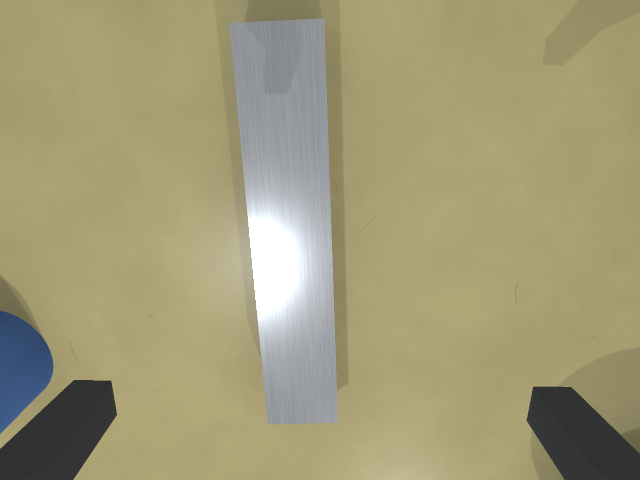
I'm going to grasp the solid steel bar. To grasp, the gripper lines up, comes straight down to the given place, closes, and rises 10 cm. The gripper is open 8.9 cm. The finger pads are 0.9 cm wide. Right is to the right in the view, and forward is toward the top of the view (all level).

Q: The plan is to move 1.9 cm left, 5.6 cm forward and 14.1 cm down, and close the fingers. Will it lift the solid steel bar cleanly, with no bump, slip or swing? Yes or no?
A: No

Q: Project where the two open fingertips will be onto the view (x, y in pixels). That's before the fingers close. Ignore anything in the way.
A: [196, 115] and [375, 117]
